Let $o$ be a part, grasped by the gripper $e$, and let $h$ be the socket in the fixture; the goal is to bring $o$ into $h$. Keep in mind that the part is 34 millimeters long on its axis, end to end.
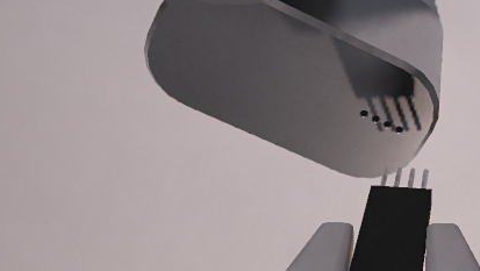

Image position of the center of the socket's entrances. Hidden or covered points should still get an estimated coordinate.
(381, 122)
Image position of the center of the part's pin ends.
(406, 169)
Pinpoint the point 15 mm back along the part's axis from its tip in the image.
(395, 227)
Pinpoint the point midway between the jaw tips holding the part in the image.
(390, 234)
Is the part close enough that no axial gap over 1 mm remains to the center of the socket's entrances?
No
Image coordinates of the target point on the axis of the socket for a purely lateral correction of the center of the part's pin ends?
(378, 137)
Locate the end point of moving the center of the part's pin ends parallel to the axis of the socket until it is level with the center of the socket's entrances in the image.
(408, 153)
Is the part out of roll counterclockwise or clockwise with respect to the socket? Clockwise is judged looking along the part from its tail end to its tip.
Counterclockwise
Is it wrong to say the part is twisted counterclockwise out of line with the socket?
No
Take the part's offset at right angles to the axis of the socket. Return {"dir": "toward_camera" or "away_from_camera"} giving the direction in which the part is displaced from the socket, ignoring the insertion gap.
{"dir": "away_from_camera"}
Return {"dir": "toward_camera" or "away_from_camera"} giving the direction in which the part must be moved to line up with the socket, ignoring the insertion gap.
{"dir": "toward_camera"}
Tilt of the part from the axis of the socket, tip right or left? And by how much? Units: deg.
3 degrees right
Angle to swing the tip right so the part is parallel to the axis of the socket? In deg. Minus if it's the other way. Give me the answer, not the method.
-3
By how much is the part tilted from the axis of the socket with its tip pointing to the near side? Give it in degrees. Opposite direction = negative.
-1
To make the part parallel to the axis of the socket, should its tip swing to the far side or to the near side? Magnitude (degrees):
1 degree to the near side
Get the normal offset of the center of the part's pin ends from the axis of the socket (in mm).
9
